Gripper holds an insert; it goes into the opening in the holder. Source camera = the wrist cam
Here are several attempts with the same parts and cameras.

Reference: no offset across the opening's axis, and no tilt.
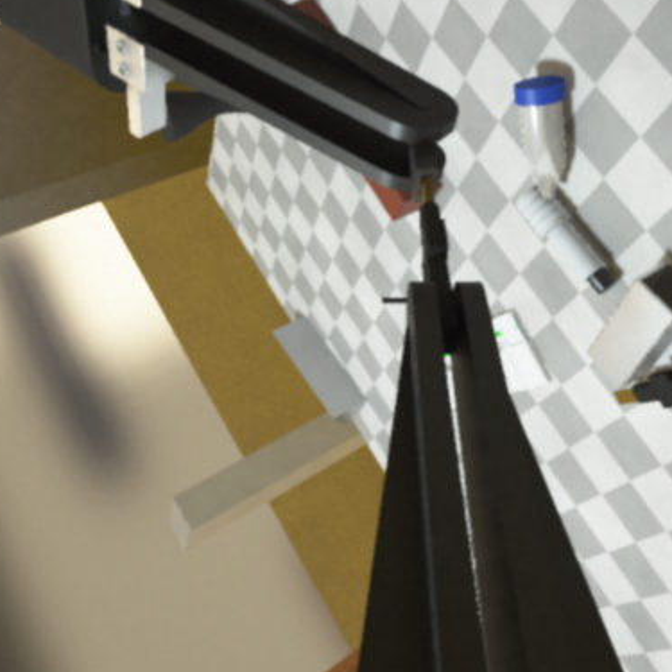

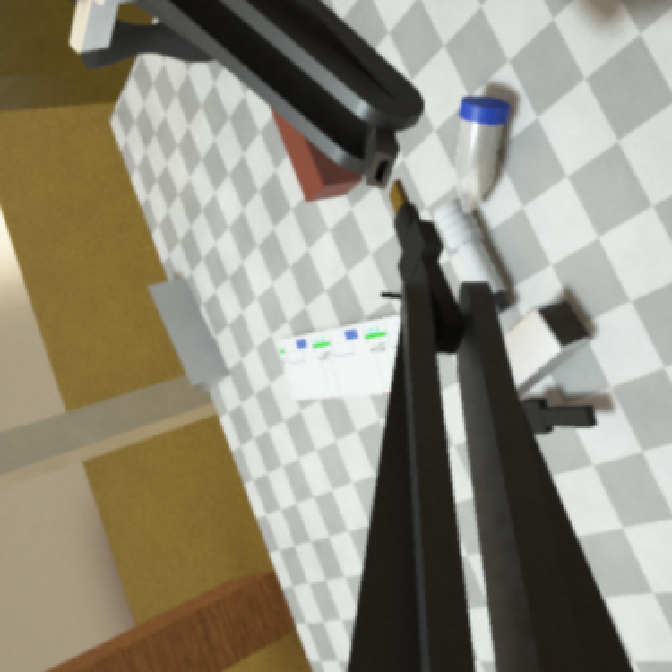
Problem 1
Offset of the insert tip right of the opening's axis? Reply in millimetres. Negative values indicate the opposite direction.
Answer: +3.1
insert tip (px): (394, 188)
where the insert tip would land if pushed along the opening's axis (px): (393, 179)
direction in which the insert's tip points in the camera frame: [-0.17, -0.59, 0.79]

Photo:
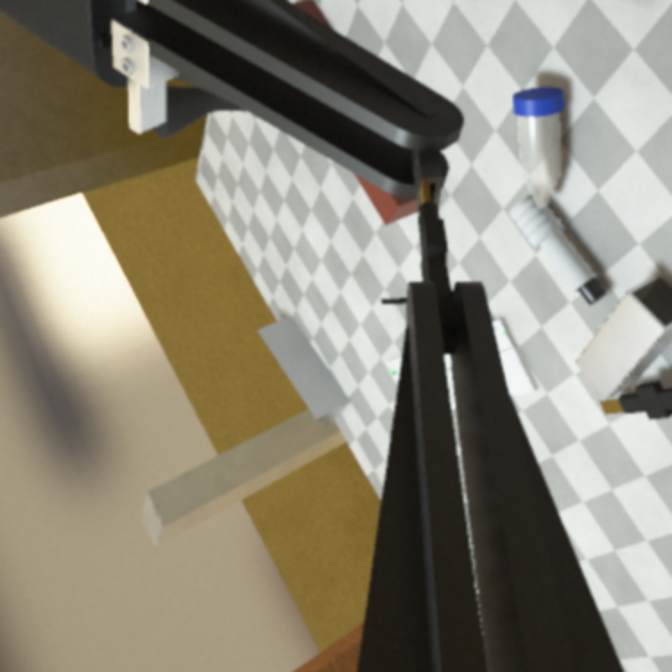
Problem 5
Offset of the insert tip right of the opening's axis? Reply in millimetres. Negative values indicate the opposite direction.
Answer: -1.3
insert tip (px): (423, 187)
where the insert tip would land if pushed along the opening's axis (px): (423, 186)
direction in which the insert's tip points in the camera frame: [-0.01, -0.60, 0.80]

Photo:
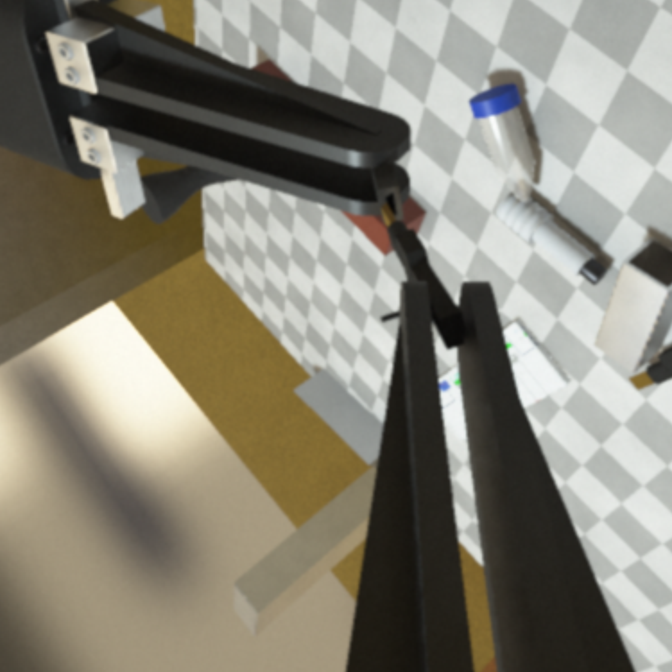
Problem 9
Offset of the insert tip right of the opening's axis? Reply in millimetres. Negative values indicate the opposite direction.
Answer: -1.9
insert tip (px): (385, 213)
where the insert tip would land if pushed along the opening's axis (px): (383, 206)
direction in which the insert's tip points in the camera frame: [-0.21, -0.45, 0.86]

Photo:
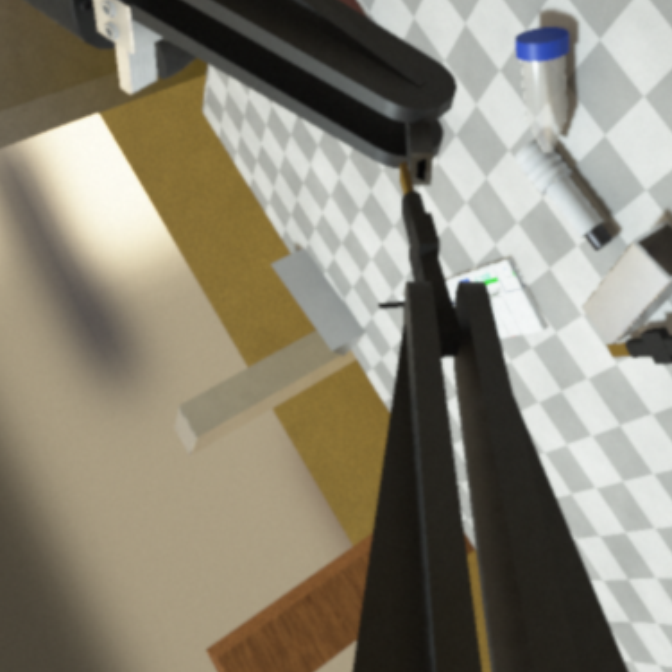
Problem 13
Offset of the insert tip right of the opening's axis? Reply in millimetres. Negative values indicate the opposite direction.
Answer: -4.6
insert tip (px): (402, 171)
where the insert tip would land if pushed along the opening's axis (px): (402, 170)
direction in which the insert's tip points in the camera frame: [-0.13, -0.69, 0.72]

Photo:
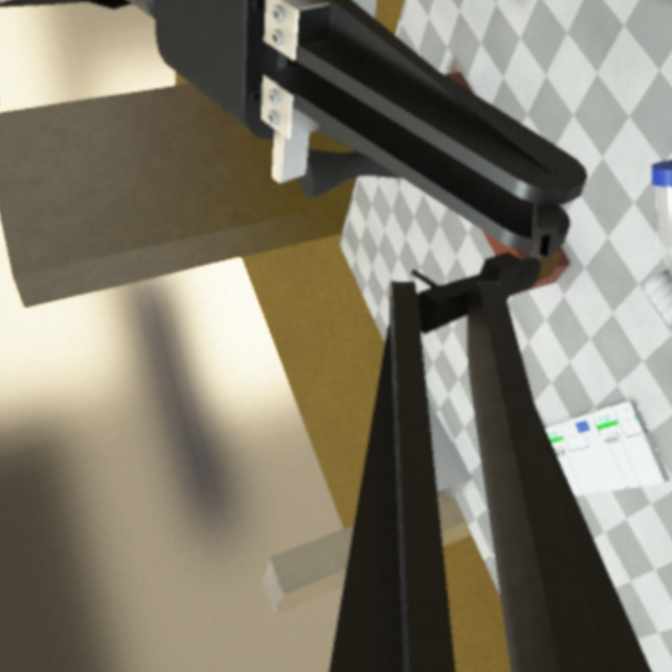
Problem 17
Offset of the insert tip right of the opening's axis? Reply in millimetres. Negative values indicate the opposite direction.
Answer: +2.3
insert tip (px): (554, 263)
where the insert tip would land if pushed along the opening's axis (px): (554, 255)
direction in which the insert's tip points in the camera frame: [0.64, -0.17, 0.75]

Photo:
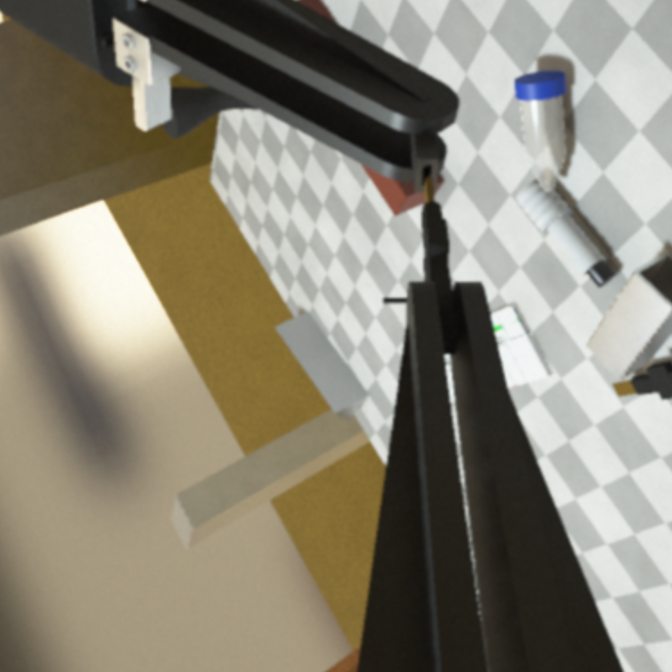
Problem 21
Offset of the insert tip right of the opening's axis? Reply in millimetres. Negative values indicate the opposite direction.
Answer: 0.0
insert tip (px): (428, 186)
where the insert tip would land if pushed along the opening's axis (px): (426, 176)
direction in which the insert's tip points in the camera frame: [0.00, -0.61, 0.79]

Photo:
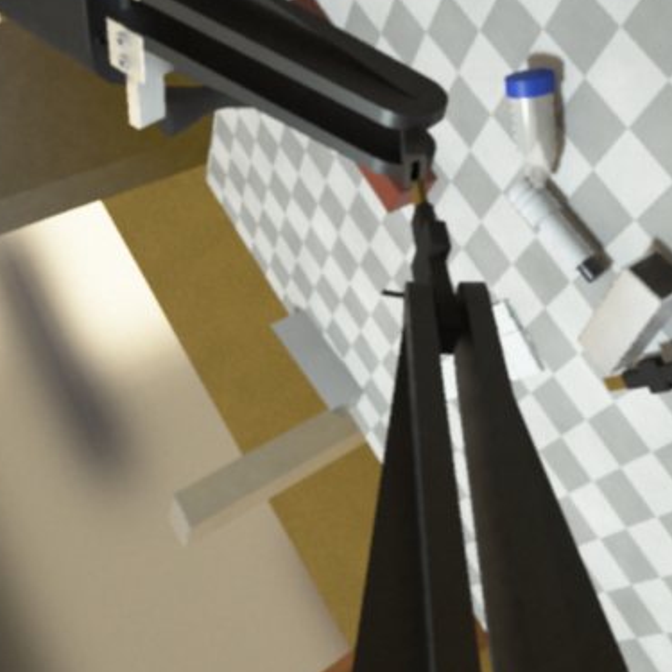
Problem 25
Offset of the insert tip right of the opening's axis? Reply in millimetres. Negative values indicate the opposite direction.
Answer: -0.1
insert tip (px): (416, 187)
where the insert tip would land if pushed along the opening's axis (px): (415, 170)
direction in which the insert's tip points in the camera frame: [-0.05, -0.60, 0.80]
